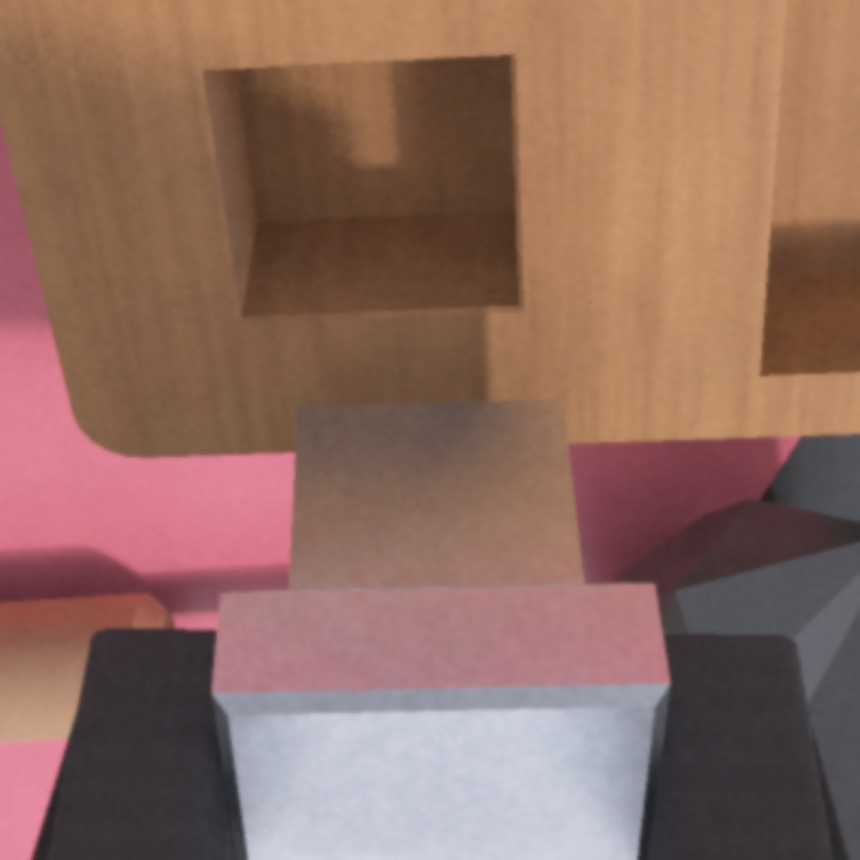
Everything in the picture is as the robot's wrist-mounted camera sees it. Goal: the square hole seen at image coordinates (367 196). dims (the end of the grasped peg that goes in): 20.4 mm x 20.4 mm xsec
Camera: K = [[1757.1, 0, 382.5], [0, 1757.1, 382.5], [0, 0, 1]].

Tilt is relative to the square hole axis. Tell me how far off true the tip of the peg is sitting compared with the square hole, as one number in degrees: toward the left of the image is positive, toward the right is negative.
2°
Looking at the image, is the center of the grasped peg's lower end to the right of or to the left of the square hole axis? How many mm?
6 mm right
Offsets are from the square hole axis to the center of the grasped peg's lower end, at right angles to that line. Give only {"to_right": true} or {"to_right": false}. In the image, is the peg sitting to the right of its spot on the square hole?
{"to_right": true}
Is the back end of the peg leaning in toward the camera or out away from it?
away
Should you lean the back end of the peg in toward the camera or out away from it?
toward
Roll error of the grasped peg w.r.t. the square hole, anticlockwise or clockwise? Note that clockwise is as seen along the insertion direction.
clockwise
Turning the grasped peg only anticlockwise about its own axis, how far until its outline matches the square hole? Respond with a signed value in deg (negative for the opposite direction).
3
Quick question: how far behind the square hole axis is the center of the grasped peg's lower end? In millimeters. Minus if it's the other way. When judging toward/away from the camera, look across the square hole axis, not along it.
23
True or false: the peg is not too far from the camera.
False
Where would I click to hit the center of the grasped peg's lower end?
(431, 495)
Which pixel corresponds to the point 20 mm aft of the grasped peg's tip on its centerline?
(437, 693)
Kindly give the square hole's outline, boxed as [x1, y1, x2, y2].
[201, 57, 519, 319]
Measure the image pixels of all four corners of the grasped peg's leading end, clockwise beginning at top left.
(297, 405), (562, 399), (553, 577), (312, 583)
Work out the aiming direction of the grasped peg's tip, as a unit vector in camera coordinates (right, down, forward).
[0.00, -0.67, 0.74]
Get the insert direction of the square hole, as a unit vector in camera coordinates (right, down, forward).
[0.04, -0.63, 0.78]
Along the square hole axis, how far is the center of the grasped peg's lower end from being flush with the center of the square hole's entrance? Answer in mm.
8 mm
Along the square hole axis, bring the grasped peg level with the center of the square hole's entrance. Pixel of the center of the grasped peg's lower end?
(432, 432)
